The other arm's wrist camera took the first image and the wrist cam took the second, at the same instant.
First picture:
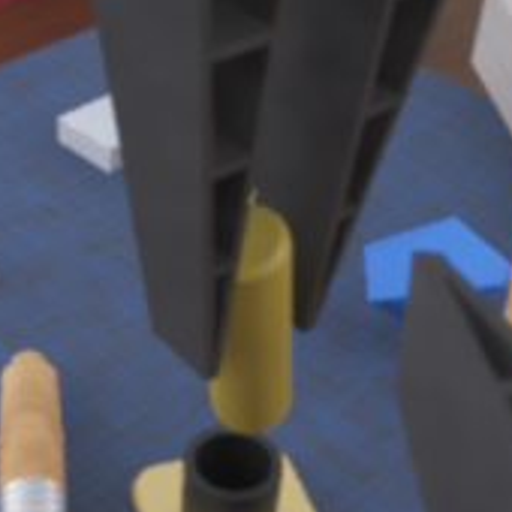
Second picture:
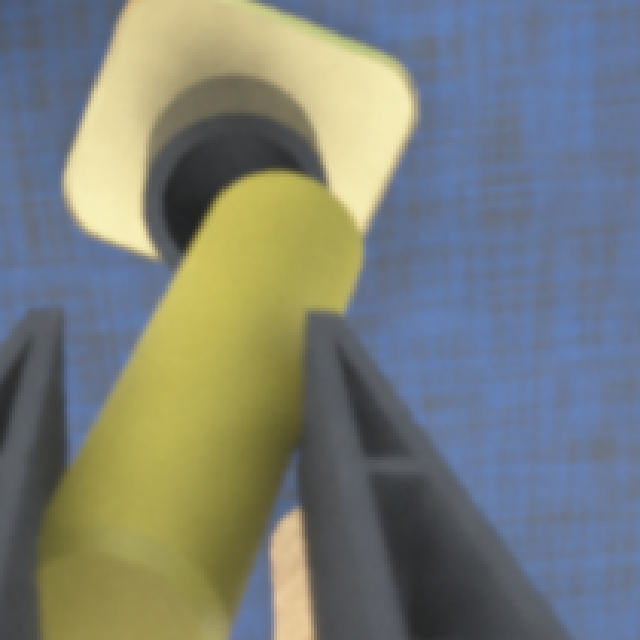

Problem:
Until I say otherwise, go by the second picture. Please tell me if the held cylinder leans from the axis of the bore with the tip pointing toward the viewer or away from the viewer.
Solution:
Toward
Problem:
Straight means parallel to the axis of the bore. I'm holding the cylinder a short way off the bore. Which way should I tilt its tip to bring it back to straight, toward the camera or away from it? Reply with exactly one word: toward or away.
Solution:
away
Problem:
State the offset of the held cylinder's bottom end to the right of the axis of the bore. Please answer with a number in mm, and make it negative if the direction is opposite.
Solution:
+4.8
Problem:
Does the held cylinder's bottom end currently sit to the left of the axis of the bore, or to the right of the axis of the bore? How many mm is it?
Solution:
Right, 4.8 mm
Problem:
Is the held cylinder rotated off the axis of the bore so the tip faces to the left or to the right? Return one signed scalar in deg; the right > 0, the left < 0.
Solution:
+17
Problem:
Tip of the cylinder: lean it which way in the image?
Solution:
Left
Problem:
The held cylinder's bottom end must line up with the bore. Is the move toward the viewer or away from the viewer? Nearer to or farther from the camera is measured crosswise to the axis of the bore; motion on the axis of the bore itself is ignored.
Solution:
Away
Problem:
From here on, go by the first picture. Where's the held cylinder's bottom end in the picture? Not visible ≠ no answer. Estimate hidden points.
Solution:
(251, 401)
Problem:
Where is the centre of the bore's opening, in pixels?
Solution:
(233, 461)
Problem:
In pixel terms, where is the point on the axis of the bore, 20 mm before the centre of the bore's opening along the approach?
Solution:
(240, 391)
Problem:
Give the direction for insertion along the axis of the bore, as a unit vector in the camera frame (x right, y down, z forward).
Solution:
[-0.03, 0.76, 0.65]
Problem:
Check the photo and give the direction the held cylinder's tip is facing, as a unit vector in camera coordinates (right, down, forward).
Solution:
[0.08, 0.53, 0.84]
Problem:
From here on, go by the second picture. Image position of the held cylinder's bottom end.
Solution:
(287, 237)
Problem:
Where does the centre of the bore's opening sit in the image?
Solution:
(236, 205)
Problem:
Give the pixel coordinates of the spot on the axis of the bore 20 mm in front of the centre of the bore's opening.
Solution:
(242, 274)
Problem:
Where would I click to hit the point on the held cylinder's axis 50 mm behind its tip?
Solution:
(136, 570)
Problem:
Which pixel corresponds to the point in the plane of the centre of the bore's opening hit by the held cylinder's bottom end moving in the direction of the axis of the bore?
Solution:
(279, 194)
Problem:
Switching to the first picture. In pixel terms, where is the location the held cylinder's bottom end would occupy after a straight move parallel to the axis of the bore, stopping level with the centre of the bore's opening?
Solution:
(246, 448)
